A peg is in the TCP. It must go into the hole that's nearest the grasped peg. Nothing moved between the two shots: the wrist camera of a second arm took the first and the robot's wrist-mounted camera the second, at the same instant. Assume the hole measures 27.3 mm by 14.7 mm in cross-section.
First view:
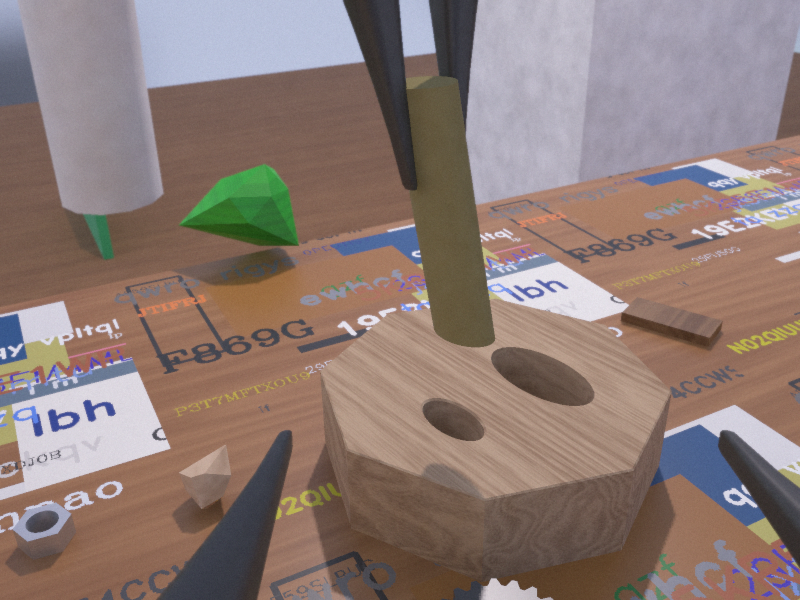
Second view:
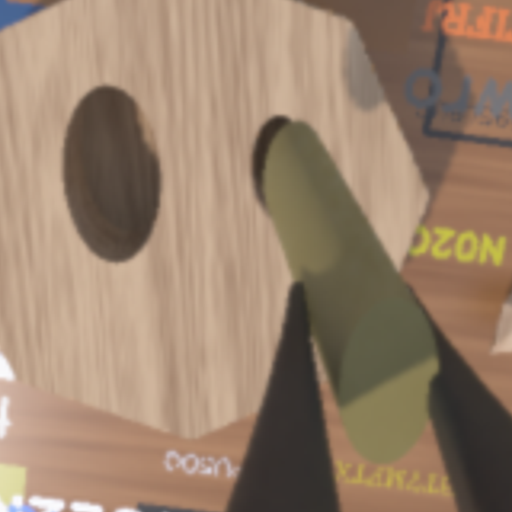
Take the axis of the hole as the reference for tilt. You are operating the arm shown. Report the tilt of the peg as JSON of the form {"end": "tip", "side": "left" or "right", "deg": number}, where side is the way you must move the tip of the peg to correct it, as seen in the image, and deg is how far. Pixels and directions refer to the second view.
{"end": "tip", "side": "right", "deg": 6}

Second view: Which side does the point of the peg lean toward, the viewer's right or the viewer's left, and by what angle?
The viewer's left, 6°

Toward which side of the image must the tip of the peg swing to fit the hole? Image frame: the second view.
Right

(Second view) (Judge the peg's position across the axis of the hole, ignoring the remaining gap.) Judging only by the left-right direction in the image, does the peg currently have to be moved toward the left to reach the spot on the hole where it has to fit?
Yes

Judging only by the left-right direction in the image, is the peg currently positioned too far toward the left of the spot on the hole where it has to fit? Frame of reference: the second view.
No

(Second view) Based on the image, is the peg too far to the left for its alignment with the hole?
No

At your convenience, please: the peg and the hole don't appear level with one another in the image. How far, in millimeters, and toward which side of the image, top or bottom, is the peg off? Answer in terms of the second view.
Toward the top, 5.9 mm

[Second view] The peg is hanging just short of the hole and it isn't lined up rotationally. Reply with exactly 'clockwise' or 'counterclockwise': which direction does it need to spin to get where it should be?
counterclockwise

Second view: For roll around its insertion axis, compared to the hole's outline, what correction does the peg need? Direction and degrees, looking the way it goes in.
Counterclockwise 3°

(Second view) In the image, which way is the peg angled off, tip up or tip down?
Tip up

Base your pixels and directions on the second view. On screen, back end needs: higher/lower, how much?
Higher, 8°

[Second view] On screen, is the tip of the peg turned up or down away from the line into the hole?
up
